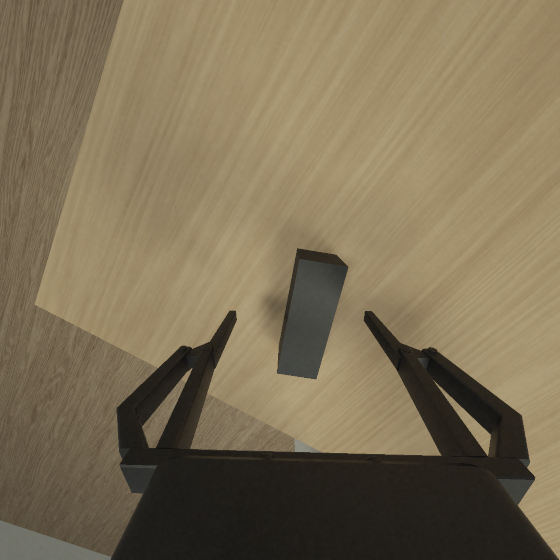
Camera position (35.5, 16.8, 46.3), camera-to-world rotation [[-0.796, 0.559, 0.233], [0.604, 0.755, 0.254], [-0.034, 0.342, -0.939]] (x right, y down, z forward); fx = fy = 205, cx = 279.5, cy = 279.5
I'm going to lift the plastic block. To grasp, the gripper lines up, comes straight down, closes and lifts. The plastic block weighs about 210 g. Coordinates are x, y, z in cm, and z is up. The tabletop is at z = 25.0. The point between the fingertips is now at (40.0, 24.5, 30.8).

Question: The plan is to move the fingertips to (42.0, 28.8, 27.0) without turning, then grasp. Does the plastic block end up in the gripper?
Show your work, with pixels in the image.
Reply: Open fingertips: (256, 335) and (355, 335)
Their height above the table: 2.0 cm
Way in: clear.
The fingers overlap it by 2.5 cm from their tips.
Width at the pads: 4.3 cm
Once gripped, the pads press on it about 10° from head-on.
Weight: about 210 g
Center of mass: (306, 314), 2.8 cm horizontally from the middle of where it's gripped
The pads can hold that.
Answer: Yes.

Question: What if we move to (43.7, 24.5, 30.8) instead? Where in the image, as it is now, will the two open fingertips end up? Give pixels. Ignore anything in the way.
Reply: (205, 337) and (326, 337)

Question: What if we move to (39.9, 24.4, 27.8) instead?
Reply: (243, 298) and (353, 298)
